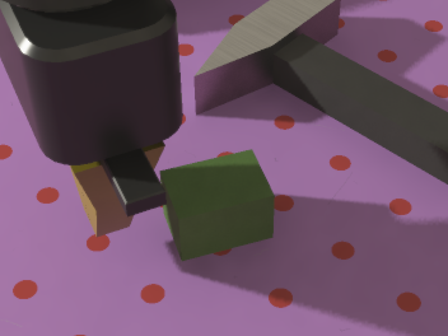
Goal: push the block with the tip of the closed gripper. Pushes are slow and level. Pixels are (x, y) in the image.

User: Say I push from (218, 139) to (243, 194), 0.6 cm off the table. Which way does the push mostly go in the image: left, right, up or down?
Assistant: down

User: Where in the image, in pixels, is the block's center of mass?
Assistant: (217, 204)

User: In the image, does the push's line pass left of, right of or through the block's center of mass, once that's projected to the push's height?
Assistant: Right of it

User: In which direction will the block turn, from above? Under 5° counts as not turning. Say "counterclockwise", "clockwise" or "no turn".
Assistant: clockwise
